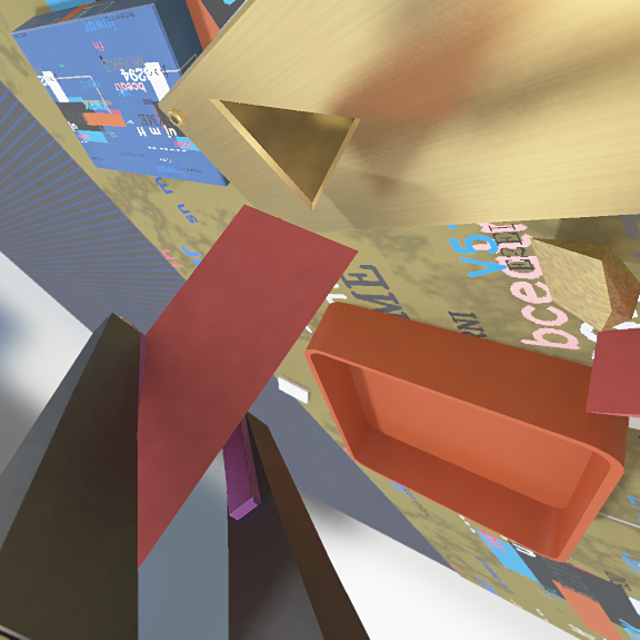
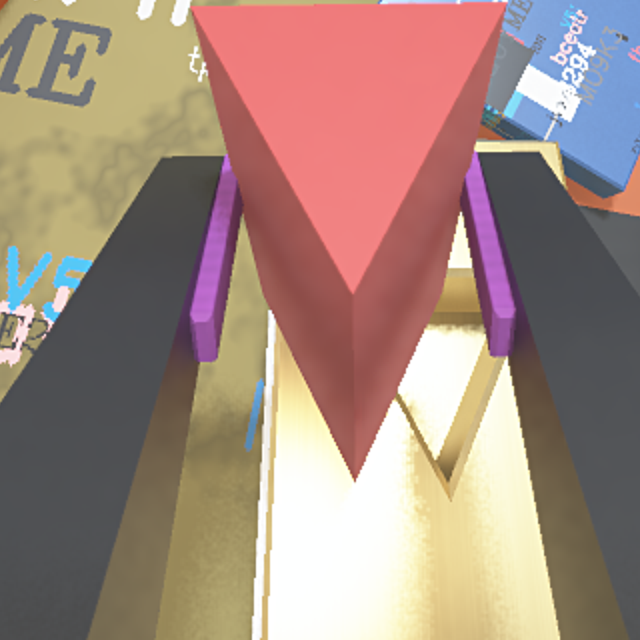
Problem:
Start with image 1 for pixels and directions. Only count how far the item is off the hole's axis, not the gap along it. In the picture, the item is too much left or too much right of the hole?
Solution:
Too much right

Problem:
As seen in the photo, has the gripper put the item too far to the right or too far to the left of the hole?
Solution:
It has put it too far to the right.

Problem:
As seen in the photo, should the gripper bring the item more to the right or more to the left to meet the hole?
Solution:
It should bring it more to the left.

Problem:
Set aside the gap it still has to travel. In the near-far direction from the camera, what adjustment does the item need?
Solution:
Move it nearer the camera.

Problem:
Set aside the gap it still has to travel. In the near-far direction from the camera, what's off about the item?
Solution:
It's too far from the camera.

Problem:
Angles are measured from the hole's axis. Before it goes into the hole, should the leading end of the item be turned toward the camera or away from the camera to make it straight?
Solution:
away

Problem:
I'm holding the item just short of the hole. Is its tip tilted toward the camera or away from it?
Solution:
Toward the camera.
